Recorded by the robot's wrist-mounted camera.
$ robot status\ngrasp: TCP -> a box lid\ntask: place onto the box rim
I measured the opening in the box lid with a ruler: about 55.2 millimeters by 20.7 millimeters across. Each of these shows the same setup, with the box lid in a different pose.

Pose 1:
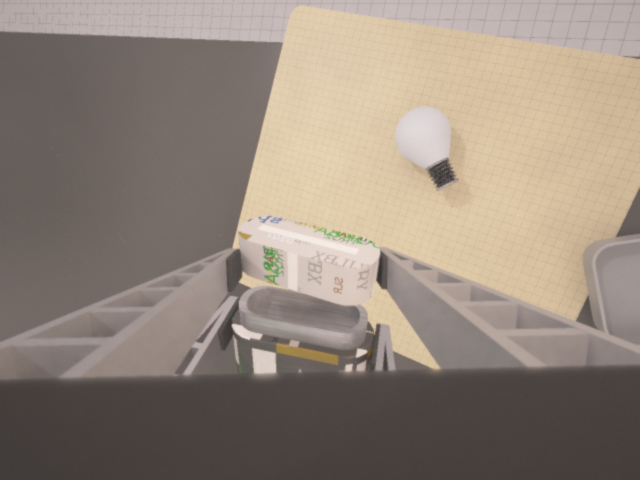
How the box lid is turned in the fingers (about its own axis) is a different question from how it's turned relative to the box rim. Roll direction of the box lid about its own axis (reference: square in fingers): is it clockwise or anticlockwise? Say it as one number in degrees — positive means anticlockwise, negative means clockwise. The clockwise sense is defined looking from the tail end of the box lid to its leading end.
-26
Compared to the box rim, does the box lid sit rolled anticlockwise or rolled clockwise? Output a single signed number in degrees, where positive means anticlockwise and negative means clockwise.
-11
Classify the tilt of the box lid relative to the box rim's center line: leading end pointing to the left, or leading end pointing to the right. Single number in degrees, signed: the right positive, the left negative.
0
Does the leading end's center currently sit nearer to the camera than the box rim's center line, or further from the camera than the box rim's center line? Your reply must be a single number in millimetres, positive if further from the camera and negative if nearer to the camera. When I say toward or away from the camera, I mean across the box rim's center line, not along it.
4.8
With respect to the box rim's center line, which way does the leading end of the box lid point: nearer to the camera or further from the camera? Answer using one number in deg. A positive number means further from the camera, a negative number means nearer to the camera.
0
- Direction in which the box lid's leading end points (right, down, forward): [-0.04, 0.86, 0.51]

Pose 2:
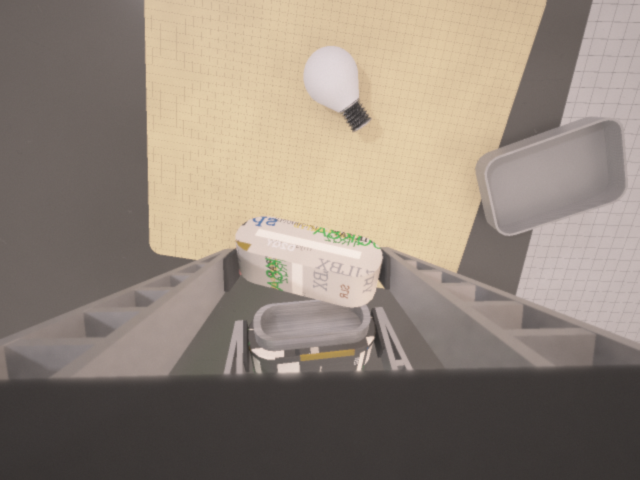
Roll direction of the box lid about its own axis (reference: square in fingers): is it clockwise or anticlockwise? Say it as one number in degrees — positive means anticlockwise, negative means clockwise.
-18
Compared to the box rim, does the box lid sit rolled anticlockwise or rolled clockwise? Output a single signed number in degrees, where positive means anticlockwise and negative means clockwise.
-24
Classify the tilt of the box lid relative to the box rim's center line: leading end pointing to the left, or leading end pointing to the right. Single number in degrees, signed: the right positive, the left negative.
0
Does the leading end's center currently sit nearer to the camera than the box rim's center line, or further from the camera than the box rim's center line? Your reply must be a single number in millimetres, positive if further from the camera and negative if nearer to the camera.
1.2
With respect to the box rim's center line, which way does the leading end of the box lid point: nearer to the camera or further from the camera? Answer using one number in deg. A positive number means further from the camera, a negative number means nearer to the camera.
-3
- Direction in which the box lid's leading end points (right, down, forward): [-0.04, 0.75, 0.66]

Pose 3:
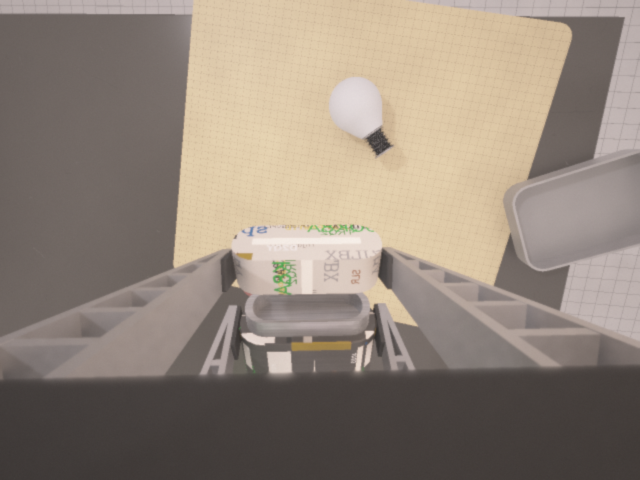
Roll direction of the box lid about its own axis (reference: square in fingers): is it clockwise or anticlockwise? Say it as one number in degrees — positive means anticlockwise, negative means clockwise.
0
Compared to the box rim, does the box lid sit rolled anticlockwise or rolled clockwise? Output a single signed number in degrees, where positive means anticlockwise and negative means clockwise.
0
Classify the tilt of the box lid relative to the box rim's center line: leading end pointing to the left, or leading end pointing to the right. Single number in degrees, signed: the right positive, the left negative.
0
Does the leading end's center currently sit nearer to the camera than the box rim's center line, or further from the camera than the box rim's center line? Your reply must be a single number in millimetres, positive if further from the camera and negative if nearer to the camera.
0.0
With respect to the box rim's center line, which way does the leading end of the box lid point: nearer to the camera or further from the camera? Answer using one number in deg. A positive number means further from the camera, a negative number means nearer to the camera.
0
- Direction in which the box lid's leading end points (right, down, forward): [-0.01, 0.81, 0.58]

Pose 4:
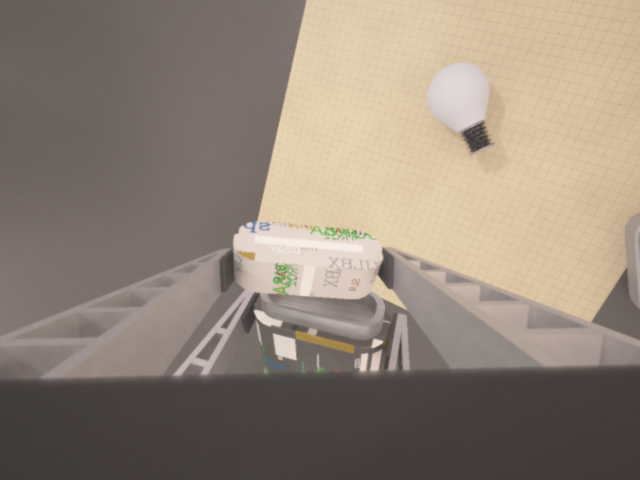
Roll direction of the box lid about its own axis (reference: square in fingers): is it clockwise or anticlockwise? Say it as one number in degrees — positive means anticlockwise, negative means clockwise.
0
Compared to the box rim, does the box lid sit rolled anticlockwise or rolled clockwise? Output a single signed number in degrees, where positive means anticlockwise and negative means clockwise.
19
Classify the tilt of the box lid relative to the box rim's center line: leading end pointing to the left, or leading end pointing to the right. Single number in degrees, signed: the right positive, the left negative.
-9
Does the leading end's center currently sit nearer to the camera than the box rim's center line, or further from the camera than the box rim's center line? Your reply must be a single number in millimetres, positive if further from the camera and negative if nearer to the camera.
1.9
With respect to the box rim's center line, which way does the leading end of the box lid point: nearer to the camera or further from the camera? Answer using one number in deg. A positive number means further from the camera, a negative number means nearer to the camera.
3
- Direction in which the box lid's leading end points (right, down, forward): [-0.15, 0.74, 0.65]

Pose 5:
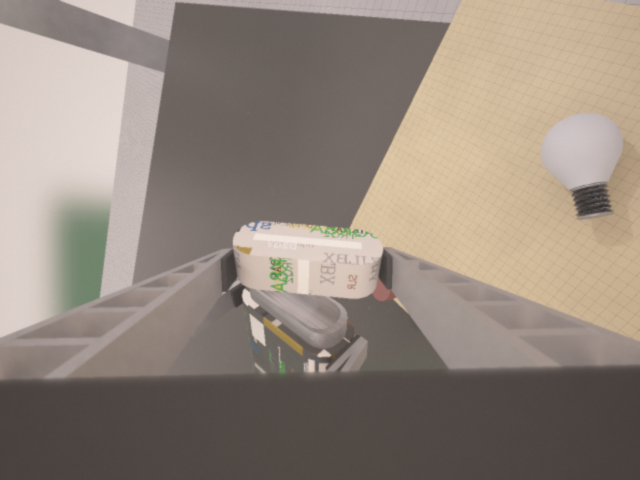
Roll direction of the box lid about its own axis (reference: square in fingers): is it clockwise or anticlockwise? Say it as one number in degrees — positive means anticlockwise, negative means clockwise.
-7
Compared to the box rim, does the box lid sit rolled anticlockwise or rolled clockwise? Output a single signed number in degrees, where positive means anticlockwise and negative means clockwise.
37
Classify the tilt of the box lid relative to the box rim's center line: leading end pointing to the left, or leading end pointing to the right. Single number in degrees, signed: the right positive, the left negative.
-1
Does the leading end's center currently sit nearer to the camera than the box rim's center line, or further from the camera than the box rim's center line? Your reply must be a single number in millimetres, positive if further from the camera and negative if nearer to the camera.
-7.2
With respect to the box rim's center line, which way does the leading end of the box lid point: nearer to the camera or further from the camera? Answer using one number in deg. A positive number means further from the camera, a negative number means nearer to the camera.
1
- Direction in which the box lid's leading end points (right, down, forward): [-0.04, 0.81, 0.59]

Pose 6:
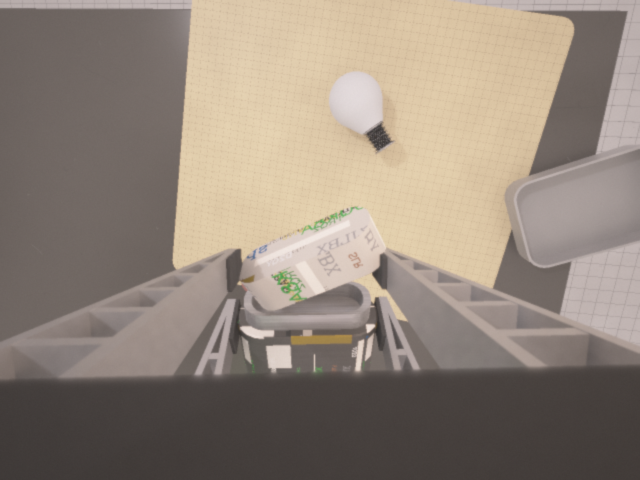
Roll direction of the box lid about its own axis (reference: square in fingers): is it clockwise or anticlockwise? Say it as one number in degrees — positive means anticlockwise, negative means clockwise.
0
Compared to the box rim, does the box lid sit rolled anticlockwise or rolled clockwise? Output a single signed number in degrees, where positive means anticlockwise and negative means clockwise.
0
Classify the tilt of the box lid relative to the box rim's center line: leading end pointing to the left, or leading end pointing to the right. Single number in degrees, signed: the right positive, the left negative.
27
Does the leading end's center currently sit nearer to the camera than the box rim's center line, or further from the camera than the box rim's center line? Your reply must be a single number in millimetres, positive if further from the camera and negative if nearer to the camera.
0.3
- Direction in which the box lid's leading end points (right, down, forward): [0.45, 0.72, 0.53]

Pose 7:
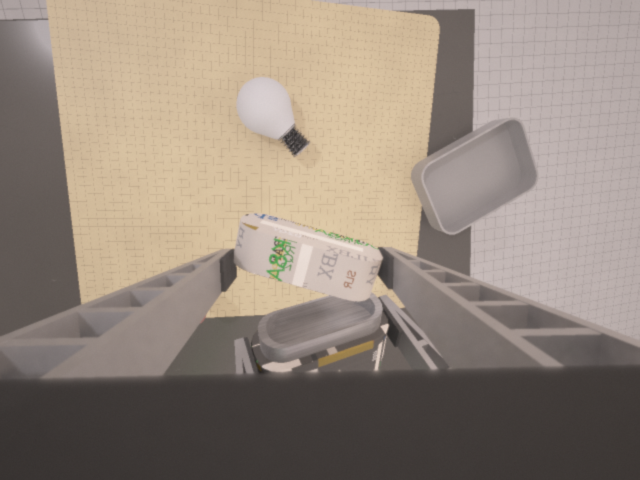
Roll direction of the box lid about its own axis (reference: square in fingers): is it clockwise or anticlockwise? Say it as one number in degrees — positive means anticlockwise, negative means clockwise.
-9
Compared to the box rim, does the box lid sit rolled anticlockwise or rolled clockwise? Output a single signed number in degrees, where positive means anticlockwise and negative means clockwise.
-31
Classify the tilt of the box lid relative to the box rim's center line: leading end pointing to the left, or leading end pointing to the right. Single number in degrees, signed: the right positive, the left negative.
-14
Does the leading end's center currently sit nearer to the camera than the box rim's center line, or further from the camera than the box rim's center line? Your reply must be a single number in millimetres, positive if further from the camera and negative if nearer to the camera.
6.1
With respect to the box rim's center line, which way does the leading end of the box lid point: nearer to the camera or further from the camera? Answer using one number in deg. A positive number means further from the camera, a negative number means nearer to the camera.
-16
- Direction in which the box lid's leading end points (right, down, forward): [-0.25, 0.91, 0.33]
